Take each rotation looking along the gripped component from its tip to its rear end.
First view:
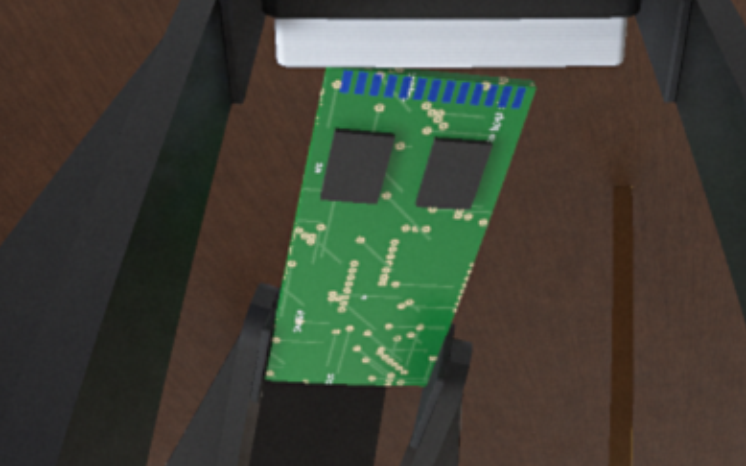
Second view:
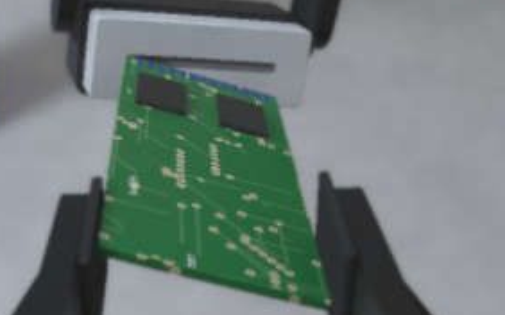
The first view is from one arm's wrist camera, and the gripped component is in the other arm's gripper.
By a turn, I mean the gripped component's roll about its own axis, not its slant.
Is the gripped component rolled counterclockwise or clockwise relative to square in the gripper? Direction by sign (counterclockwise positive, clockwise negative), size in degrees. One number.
17.9
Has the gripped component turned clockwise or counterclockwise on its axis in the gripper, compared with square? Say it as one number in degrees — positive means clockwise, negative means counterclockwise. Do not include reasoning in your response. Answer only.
-17.9
